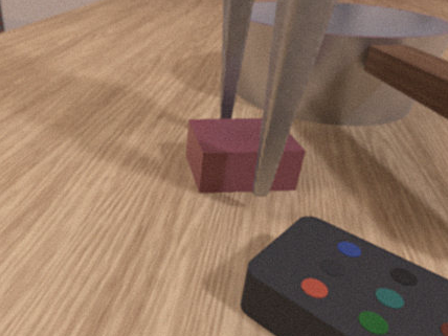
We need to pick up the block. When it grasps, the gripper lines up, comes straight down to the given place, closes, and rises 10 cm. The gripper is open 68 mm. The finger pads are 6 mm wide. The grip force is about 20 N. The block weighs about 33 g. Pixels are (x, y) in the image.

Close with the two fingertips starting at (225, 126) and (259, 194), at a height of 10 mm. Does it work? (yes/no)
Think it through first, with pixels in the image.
Way in: clear.
The fingers overlap it by 12 mm from their tips.
Width at the pads: 36 mm
Once gripped, the pads press on it head-on.
Weight: about 33 g
Center of mass: (239, 153), 1 mm horizontally from the middle of where it's gripped
The pads can hold that.
Answer: yes
